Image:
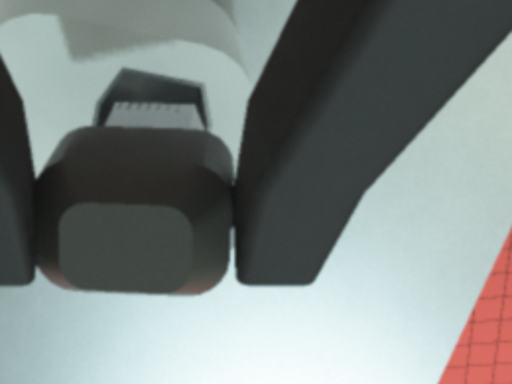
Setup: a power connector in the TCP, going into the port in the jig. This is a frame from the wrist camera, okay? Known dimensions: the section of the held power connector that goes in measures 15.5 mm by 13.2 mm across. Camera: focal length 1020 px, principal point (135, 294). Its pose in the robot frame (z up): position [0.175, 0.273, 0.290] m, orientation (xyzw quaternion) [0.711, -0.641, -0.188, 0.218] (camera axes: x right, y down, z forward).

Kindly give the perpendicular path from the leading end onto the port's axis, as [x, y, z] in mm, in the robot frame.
[0.1, 0.0, 0.0]
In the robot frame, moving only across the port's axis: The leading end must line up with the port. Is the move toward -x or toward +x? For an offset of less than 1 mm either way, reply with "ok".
ok
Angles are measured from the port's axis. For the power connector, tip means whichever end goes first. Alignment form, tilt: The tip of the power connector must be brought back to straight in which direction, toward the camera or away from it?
The tip must be brought back 10° toward the camera.
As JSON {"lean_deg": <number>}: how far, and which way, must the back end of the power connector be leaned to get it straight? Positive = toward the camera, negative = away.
{"lean_deg": -10}
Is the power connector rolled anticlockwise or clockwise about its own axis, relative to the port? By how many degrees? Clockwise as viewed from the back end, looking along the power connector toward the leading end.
12 degrees anticlockwise
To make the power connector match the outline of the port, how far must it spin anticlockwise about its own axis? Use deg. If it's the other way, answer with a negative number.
-12
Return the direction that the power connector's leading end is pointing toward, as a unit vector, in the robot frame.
[-0.15, -0.13, -0.98]
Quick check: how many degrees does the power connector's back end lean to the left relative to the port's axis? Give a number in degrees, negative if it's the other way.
6
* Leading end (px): (154, 149)
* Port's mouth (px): (152, 123)
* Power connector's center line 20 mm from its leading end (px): (141, 194)
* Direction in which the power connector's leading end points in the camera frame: [0.10, -0.41, 0.91]
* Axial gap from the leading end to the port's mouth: 9 mm
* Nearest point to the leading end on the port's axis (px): (154, 149)
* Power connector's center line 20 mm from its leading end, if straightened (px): (159, 219)
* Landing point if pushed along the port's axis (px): (152, 124)
